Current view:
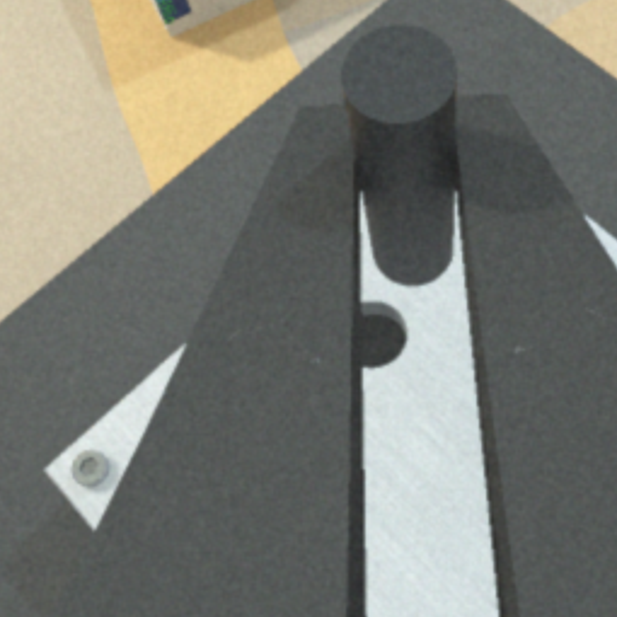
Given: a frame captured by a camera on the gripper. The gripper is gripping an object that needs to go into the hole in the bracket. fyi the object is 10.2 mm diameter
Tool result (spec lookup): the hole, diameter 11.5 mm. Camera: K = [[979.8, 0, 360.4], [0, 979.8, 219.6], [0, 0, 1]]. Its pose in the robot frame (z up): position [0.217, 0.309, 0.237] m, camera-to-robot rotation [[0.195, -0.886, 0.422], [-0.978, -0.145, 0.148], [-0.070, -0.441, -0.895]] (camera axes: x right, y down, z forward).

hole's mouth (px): [372, 334]
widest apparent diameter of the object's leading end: 82 px
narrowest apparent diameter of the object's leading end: 75 px
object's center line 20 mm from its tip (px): [406, 174]
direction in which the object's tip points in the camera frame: [0.08, 0.41, 0.91]
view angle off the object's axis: 23 deg
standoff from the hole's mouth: 3.9 cm
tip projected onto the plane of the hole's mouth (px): [418, 349]
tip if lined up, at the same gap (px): [353, 229]
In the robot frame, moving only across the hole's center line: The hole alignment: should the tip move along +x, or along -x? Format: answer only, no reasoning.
+x
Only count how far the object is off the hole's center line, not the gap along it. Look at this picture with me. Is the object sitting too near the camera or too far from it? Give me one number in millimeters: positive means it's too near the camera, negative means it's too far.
+4 mm
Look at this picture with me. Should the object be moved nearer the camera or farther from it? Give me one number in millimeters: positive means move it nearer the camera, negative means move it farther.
-4 mm
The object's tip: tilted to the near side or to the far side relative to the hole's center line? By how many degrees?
2 deg to the far side
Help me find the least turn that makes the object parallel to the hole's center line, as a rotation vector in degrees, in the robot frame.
[0, 2, 0]
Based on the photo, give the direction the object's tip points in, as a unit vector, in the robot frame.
[0.03, 0.00, -1.00]
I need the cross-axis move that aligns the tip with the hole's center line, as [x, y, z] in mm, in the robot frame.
[1.3, 7.8, 0.0]
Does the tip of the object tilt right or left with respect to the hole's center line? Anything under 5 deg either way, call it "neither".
neither
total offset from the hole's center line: 0.8 cm
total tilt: 2 deg
